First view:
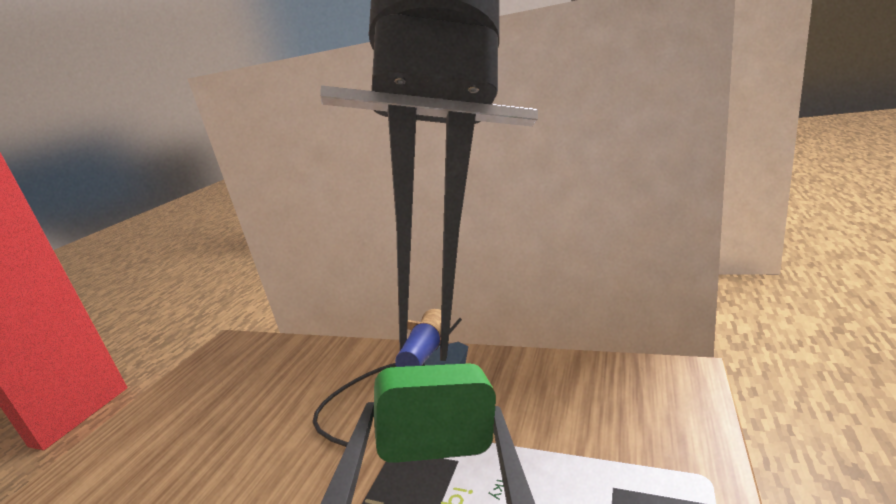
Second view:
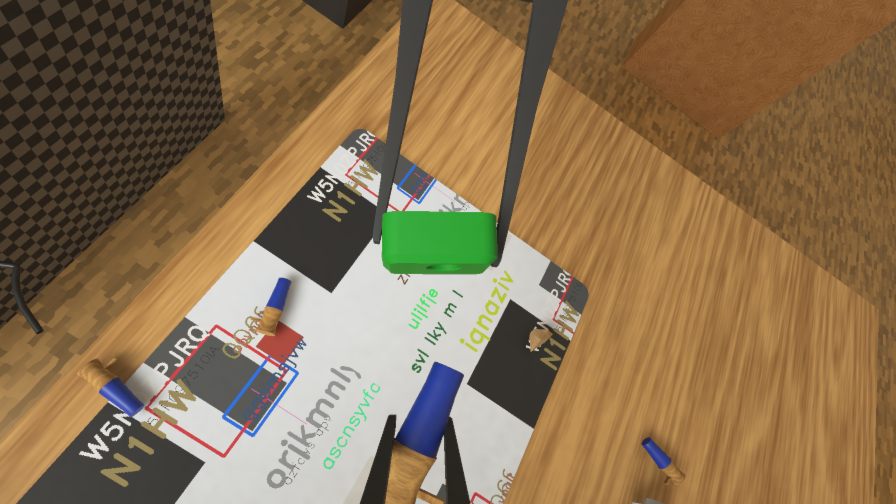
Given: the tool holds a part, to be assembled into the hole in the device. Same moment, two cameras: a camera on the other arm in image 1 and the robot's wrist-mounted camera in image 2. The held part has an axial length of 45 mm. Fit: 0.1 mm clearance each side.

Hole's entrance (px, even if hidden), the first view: (424, 390)
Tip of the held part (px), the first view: (407, 363)
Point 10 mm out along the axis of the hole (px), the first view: (420, 376)
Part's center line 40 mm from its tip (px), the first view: (433, 326)
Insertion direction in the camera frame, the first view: [0.20, 0.21, -0.96]
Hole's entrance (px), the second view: (443, 267)
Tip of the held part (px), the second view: (449, 368)
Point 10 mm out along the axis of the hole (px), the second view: (444, 298)
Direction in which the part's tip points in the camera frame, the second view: [0.40, -0.88, 0.27]
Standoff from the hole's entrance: 31.8 mm
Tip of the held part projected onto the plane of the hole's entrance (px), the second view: (448, 270)
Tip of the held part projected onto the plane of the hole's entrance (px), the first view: (418, 404)
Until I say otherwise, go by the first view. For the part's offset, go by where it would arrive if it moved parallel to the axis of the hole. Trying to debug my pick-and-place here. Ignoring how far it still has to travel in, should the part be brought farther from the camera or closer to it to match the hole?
Closer
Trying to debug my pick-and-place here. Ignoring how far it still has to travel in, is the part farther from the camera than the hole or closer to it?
Farther
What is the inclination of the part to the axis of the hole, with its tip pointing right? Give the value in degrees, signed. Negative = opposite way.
-24
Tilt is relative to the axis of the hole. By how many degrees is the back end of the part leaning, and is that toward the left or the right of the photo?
24°, toward the right.
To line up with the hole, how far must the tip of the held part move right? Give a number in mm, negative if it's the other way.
3.2
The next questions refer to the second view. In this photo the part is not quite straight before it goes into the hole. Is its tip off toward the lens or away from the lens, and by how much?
Away from the lens, 5°
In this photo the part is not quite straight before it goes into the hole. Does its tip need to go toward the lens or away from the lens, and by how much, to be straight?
Toward the lens, 5°
